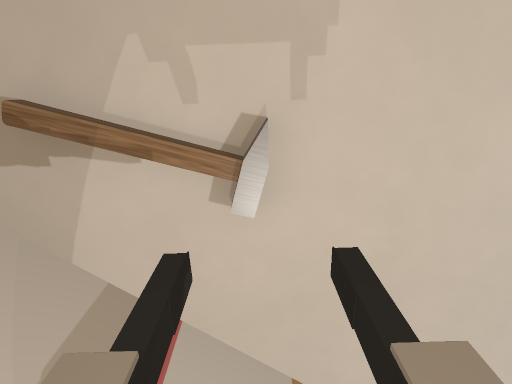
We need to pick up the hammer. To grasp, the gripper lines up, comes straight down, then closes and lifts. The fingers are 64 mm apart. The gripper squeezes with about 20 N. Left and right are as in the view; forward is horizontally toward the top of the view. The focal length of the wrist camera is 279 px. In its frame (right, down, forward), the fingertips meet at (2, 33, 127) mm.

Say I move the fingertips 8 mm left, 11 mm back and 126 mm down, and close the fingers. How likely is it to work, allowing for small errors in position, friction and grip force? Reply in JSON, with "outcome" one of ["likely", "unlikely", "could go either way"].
{"outcome": "likely"}

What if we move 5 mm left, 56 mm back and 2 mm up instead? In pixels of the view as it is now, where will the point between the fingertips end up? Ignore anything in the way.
(250, 357)

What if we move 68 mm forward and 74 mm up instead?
(277, 145)

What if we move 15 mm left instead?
(228, 263)

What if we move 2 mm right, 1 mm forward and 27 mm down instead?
(263, 232)
